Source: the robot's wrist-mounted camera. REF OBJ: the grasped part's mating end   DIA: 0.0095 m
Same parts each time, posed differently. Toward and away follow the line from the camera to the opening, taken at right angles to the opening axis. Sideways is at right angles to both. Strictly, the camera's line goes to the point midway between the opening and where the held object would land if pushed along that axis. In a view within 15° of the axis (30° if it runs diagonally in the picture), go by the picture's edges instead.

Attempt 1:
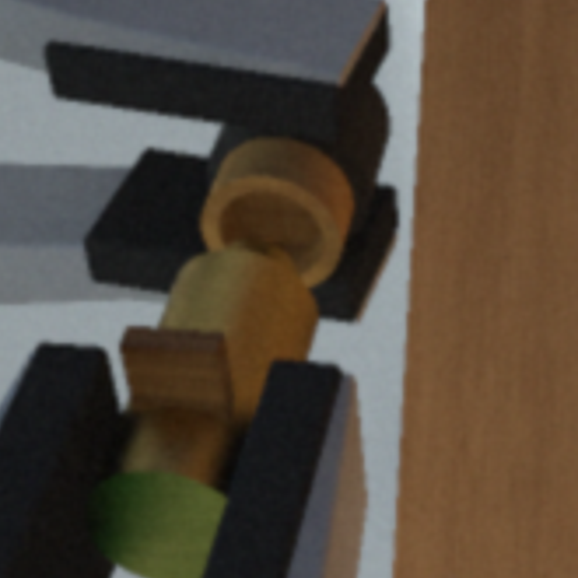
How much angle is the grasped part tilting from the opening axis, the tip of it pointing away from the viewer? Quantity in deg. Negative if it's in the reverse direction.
0

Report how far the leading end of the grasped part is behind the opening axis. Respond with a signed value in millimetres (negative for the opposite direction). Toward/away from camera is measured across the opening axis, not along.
0

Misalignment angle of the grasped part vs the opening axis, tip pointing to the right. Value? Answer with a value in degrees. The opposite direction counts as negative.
0

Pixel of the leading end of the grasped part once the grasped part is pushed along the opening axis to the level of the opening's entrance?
x=271, y=235

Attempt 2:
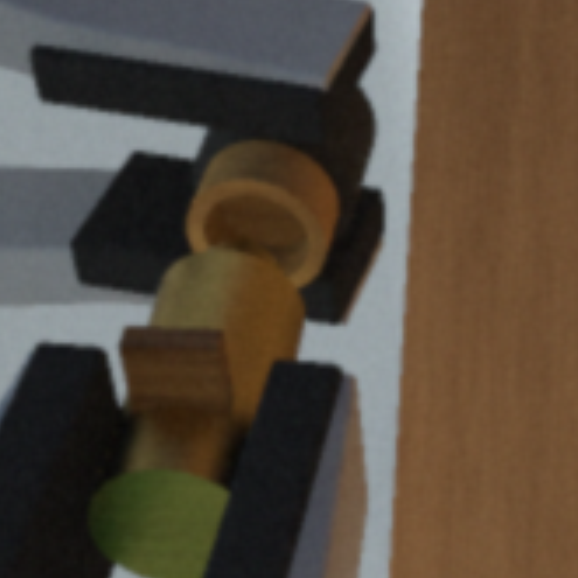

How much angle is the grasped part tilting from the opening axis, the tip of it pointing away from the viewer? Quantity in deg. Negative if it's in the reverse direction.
2

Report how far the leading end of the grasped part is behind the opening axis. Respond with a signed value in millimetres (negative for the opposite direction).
0

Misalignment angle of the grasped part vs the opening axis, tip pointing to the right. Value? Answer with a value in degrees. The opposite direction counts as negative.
-3

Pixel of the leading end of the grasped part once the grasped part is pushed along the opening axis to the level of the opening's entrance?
x=256, y=234

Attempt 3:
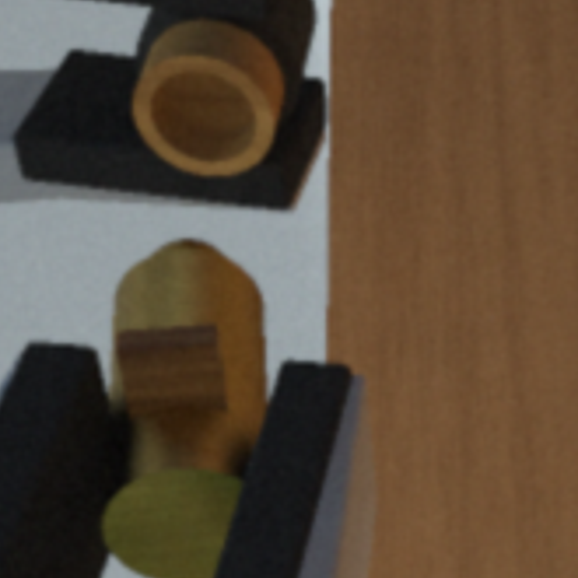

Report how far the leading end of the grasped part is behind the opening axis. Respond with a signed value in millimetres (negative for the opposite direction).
7

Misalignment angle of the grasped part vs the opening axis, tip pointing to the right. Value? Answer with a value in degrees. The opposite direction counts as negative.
-9

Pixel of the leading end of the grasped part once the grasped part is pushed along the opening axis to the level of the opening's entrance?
x=216, y=178
